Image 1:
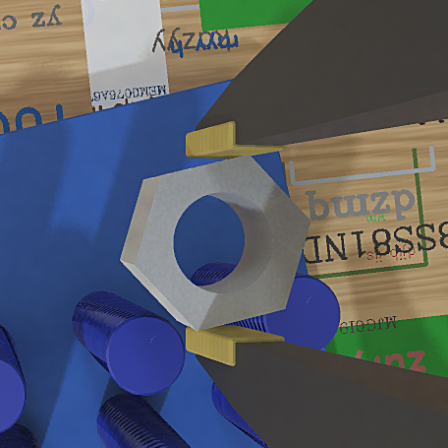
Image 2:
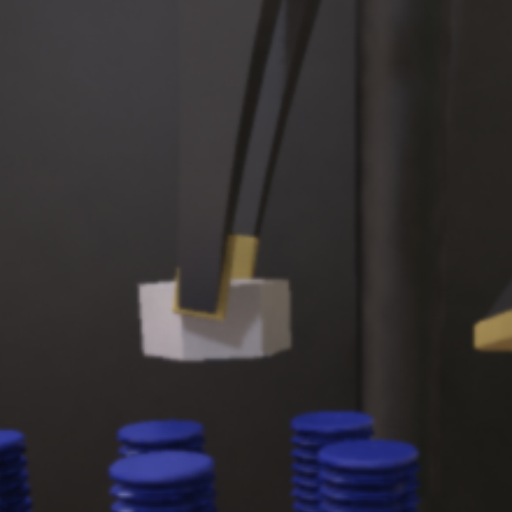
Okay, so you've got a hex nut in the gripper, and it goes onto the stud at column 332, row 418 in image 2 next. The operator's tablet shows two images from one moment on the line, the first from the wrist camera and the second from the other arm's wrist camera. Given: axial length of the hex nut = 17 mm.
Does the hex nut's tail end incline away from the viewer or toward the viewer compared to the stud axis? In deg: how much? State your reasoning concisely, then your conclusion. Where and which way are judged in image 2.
If it were straight, the hex nut would be seen about 84° from end-on
It's seen about 83° from end-on
Its tail end leans 84 - 83 = 1° toward the viewer, so its leading end points away from the viewer
Answer: Toward, 1°
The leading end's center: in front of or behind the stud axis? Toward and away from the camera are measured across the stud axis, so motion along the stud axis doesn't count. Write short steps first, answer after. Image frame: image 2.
Image 2: leading end at (218, 351), stud at (332, 418)
Image 1: leading end at (199, 240), stud at (302, 315)
Let g be the gap along the axis, d the offset away from image 2's camera, and s the offset to the right in image 2
s ≈ -27.0 mm
In image 2 it looks 17.4 mm out along the axis: 0.98 g + 0.18 d + 0.01 s = 17.4
In image 1 it looks -10.1 mm across the axis (down is positive): -0.93 d - 0.36 s = -10.1
Solving: g = 14.1 mm, d = 21.3 mm
Answer: Behind
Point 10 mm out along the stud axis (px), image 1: (320, 320)
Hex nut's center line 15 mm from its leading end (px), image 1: (220, 242)
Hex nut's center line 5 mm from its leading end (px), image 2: (217, 331)
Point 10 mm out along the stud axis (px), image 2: (331, 375)
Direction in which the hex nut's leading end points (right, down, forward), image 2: [0.03, 0.97, 0.25]
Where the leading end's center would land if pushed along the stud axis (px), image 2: (221, 406)
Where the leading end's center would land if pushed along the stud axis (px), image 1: (183, 239)
